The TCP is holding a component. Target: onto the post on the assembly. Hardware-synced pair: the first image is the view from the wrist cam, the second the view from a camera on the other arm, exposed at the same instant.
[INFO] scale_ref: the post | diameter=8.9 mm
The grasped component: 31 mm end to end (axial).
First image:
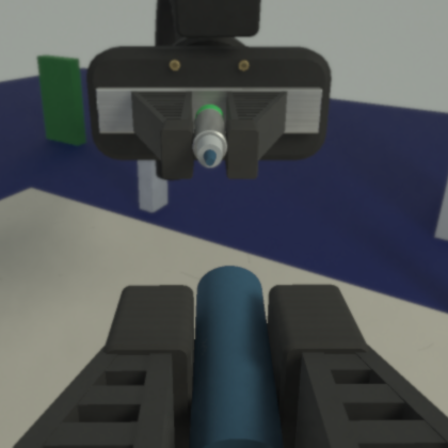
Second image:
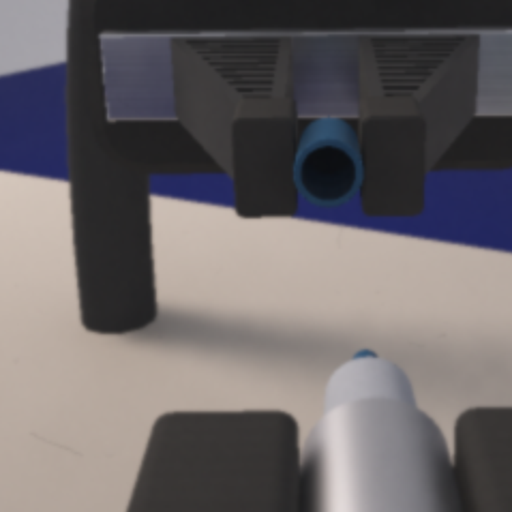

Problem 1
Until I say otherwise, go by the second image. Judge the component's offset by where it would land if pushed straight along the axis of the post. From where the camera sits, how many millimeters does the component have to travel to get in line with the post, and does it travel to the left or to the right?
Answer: 3.3 mm, to the right
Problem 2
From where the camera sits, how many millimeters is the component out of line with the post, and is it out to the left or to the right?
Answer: 3.3 mm, to the left
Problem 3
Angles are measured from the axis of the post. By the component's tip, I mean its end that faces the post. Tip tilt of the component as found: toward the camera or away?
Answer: As found, the tip is tilted 7° toward the camera.
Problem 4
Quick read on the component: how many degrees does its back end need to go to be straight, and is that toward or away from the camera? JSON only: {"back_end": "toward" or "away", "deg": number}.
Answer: {"back_end": "toward", "deg": 7}
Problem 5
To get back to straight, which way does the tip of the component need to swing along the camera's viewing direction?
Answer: Away from the camera
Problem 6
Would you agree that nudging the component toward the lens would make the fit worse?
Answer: No
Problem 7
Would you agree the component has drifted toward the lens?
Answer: No
